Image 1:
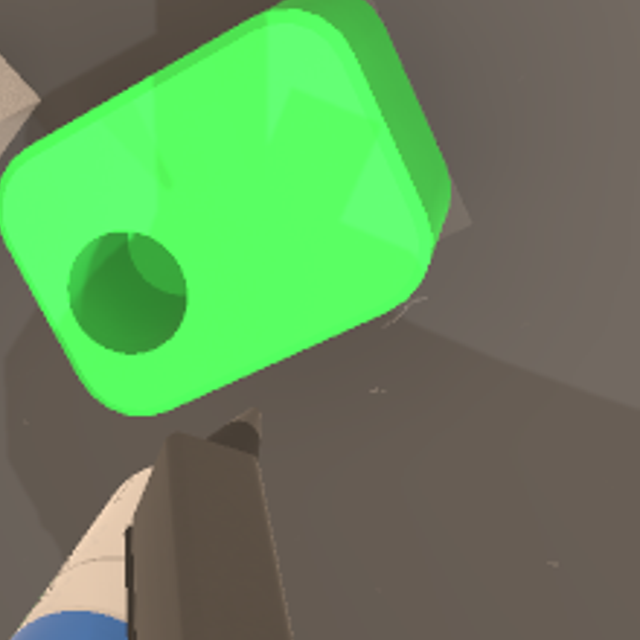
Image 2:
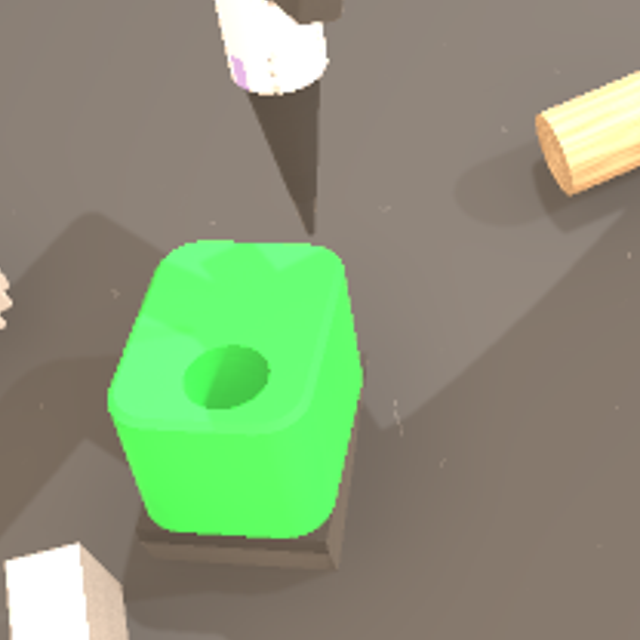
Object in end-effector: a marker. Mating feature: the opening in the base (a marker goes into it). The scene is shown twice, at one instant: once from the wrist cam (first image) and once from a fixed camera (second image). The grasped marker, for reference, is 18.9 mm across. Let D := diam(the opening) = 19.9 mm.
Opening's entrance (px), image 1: [126, 293]
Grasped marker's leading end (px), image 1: [254, 413]
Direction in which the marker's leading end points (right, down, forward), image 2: [0.08, 0.68, 0.73]
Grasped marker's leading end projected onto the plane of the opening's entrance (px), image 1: [287, 355]
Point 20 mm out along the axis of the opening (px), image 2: [208, 313]
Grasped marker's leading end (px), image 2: [311, 233]
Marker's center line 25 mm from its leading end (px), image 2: [293, 141]
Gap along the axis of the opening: 27.1 mm
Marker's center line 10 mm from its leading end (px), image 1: [240, 438]
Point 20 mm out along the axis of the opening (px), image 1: [90, 329]
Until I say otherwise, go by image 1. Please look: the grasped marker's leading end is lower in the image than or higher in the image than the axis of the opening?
Lower
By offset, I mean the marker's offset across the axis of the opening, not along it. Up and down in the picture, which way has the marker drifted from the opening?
Down
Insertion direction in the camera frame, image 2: [0.08, 0.68, 0.73]
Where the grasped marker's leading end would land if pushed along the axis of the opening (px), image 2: [327, 320]
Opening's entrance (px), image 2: [226, 376]
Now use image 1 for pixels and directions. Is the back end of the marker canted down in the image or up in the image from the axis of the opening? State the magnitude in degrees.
0°
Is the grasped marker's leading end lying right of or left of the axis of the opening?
Right
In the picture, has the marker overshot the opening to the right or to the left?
It has overshot to the right.
